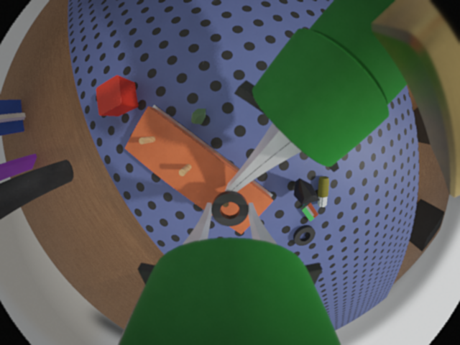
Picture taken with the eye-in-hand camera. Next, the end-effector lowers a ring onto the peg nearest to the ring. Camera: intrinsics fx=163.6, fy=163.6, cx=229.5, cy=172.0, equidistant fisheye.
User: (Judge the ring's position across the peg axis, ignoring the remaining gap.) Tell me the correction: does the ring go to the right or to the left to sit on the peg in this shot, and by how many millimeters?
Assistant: To the left, 4.4 millimeters

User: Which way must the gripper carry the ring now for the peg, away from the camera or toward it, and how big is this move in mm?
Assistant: Toward the camera, 2.9 mm.

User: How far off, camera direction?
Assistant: 2.9 mm too far from the camera.
